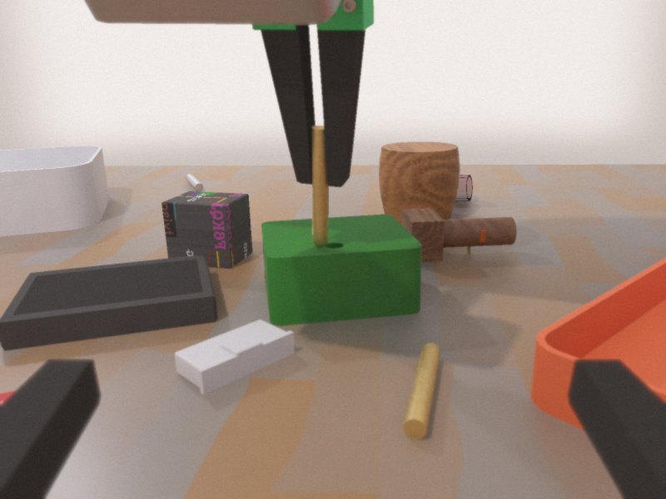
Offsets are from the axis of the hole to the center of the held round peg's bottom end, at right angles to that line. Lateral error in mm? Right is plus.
-6.1 mm

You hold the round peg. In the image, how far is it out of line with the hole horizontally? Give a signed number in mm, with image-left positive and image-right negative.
+6.1 mm

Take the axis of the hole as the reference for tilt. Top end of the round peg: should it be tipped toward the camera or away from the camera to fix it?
away

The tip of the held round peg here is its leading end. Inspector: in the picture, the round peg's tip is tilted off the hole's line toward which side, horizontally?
Left

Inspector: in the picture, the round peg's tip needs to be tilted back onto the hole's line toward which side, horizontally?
Right
